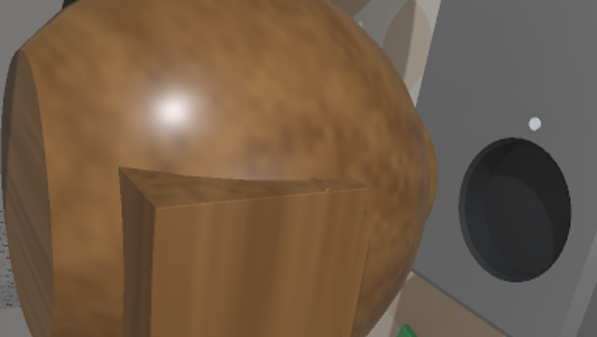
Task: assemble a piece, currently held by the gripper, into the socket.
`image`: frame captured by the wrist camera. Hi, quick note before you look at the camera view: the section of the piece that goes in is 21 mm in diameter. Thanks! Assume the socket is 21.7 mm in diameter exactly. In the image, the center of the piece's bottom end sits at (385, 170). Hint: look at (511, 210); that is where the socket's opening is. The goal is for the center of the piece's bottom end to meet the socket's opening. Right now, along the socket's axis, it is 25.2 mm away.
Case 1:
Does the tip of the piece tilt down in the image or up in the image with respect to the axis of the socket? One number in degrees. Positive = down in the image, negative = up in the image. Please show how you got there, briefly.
Tip at (385, 170)
30 mm back along its center line: (176, 186)
If it were straight, that would be at (175, 172)
The difference has a component of 13.9 px down in the image
At about 9.15 px/mm, that's 13.9 / 9.15 = 1.5 mm
Its back end leans asin(1.5 / 30) = 3° that way, so its tip points up in the image
Final answer: -3
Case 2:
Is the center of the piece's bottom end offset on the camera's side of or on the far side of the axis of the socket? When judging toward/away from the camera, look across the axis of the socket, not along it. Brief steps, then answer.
Tip at (385, 170), socket at (511, 210)
Gap along the axis ≈ 25.2 mm
Pushed straight in, it lands at (503, 170)
Its miss has a component of 5.8 px away from the camera
Scale that way ≈ 4.81 px/mm
Offset = 5.8 / 4.81 = 1.2 mm
Final answer: far side
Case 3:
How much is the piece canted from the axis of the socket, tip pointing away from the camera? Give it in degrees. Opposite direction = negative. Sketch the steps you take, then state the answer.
Tip at (385, 170)
30 mm back along its center line: (176, 186)
If it were straight, that would be at (175, 172)
The difference has a component of 0.1 px towards the camera
At about 3.45 px/mm, that's 0.1 / 3.45 = 0.0 mm
Its back end leans asin(0.0 / 30) = 0° that way
Final answer: 0
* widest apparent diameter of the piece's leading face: 147 px
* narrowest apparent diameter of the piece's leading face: 96 px
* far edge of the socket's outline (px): (461, 210)
